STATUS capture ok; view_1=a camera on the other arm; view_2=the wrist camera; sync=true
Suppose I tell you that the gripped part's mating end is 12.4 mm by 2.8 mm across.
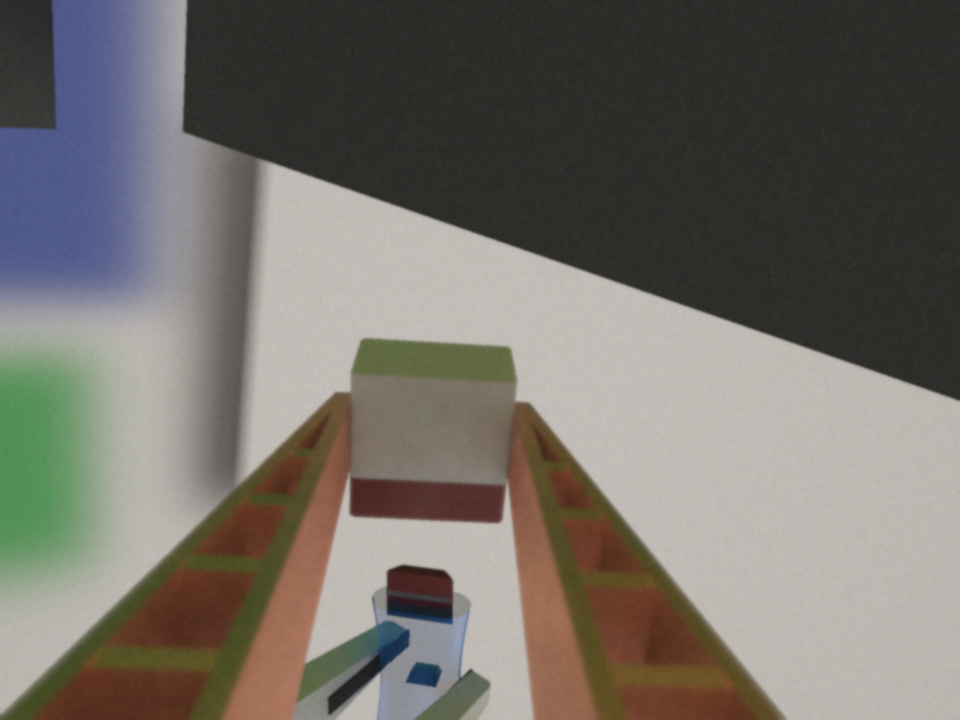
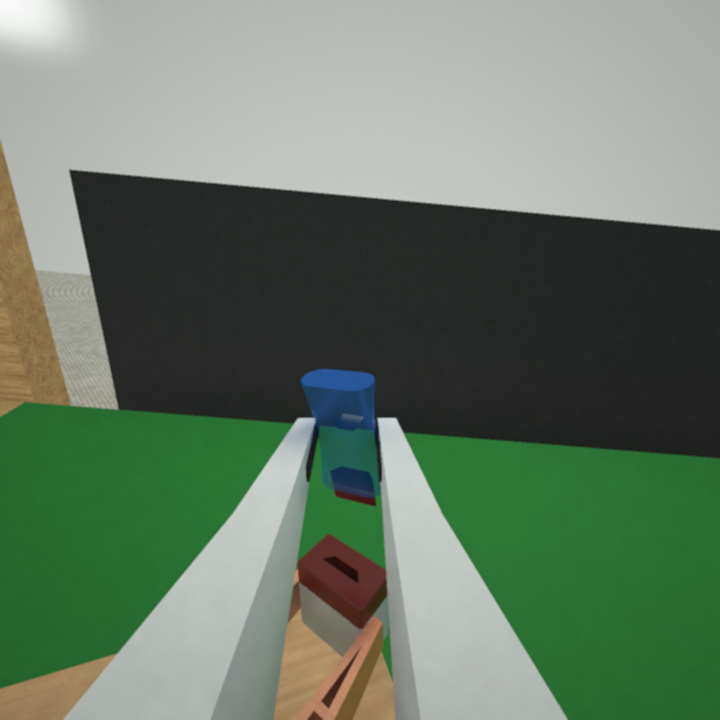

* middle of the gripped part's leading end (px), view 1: (421, 570)
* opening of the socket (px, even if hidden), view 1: (427, 496)
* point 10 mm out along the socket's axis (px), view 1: (424, 547)
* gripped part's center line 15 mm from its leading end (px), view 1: (420, 643)
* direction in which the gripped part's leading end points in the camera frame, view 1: [0.03, -0.97, -0.25]
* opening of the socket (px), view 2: (343, 567)
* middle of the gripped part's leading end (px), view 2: (357, 498)
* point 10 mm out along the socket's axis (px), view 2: (342, 539)
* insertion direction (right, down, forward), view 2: [0.00, 0.94, 0.34]
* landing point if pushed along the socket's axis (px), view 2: (357, 553)
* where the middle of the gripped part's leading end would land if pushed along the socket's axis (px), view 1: (427, 475)
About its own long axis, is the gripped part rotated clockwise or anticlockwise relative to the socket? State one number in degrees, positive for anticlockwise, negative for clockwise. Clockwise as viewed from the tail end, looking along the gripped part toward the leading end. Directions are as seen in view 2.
13
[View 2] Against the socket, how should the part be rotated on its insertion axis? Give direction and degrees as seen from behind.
Clockwise 13°
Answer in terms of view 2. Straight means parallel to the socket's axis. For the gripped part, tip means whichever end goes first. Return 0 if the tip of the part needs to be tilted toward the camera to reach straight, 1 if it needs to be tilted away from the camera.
0
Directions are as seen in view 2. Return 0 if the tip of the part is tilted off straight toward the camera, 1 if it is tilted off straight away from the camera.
1
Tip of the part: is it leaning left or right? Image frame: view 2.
Right.
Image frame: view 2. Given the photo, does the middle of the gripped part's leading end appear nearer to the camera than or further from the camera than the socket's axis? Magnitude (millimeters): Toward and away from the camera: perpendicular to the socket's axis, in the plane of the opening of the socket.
4.6 mm further
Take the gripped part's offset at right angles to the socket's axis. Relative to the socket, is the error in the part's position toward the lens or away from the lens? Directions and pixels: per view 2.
Away from the lens
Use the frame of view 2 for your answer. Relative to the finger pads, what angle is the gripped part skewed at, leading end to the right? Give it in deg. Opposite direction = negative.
7
